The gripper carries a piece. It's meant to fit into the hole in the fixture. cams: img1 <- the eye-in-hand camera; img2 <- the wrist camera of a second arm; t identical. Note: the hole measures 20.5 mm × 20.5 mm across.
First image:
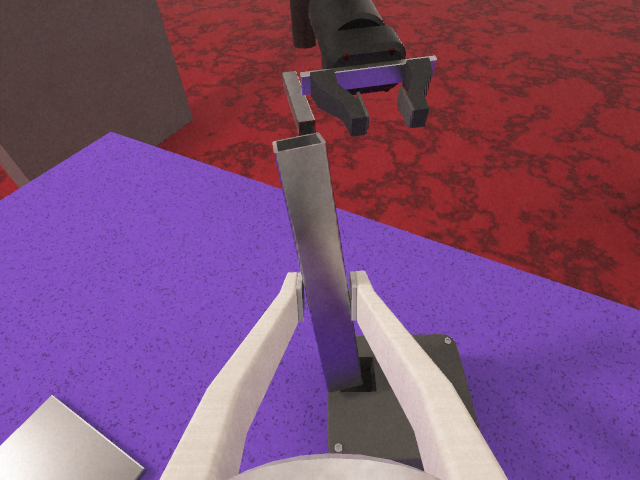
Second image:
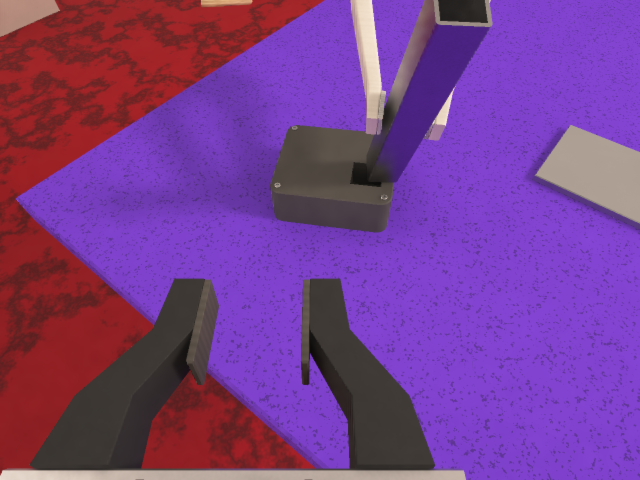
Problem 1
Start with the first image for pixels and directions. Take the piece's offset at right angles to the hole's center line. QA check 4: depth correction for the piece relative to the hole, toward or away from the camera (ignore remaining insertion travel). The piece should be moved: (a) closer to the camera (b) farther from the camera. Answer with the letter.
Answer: b
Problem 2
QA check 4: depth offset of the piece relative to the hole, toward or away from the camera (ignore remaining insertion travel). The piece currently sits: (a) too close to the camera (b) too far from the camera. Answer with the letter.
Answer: a
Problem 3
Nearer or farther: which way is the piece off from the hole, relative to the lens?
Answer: Nearer
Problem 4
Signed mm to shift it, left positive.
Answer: -8.7 mm
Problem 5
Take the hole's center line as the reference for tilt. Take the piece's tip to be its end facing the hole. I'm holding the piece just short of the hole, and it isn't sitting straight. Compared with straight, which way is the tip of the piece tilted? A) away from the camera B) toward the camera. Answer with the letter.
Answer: B
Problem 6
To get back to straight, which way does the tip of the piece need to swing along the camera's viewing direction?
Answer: Away from the camera
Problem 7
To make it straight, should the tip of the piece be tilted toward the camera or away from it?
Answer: The tip should be tilted 18° away from the camera.
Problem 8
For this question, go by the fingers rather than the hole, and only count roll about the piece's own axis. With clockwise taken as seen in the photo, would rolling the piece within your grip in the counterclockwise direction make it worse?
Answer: Yes
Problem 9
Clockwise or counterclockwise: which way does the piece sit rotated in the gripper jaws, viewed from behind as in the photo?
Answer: Counterclockwise
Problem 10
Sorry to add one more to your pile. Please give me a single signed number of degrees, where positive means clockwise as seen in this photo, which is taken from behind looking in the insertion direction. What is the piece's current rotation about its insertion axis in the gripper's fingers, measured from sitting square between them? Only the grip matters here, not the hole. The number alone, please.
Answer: -9
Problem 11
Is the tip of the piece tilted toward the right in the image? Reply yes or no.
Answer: yes
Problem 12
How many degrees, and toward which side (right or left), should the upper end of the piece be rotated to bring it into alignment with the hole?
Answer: 10° to the right
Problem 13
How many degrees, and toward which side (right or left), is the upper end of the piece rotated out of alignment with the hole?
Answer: 10° to the left
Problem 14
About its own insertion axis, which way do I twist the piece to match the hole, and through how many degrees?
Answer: Clockwise, through 10 degrees.
